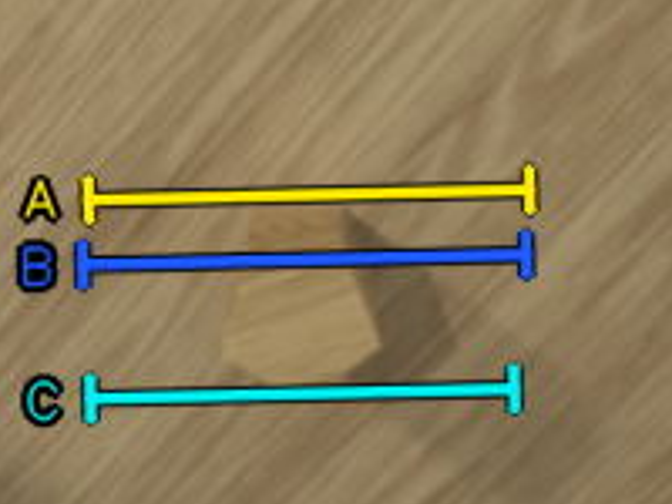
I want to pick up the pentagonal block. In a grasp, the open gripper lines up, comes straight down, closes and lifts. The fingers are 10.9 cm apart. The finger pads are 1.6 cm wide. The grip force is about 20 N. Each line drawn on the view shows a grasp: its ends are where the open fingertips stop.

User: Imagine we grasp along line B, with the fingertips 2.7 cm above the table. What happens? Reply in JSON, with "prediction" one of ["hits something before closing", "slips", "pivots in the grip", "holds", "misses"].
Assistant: {"prediction": "holds"}
